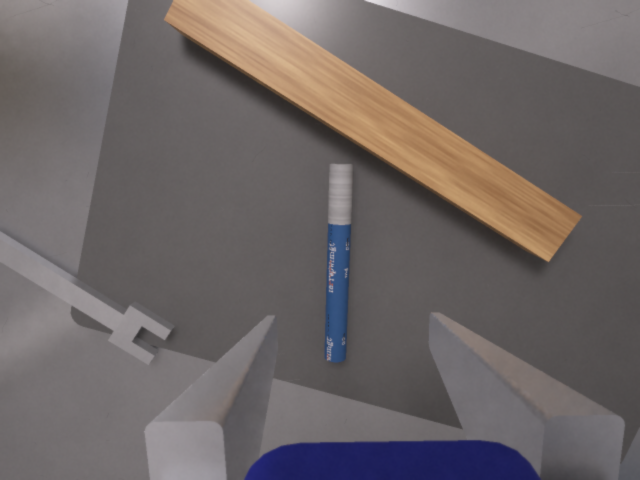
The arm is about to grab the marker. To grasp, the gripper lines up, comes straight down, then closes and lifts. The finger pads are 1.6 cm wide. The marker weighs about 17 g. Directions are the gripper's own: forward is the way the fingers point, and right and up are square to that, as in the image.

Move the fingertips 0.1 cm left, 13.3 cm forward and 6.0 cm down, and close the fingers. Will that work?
Yes.
